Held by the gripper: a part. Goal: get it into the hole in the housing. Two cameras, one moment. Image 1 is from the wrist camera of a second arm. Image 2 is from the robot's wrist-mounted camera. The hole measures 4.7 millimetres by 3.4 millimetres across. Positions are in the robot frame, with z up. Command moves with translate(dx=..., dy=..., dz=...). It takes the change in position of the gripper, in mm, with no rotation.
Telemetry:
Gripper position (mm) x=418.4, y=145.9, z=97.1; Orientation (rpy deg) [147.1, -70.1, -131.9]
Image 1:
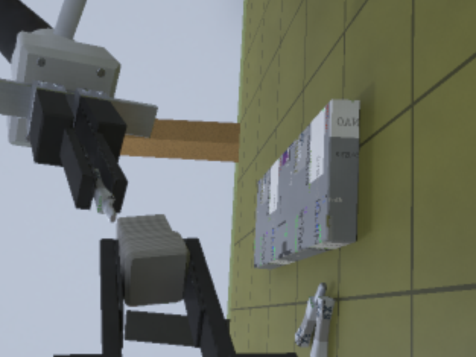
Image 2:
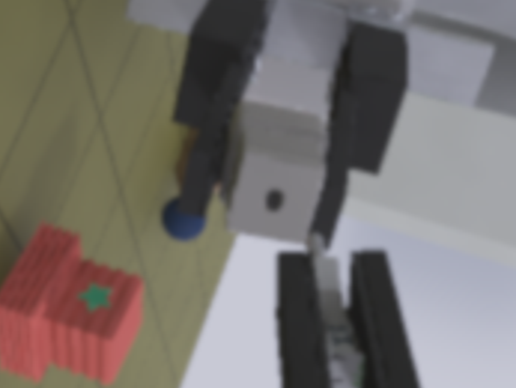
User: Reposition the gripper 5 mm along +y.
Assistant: translate(dx=0.0, dy=5.0, dz=0.0)
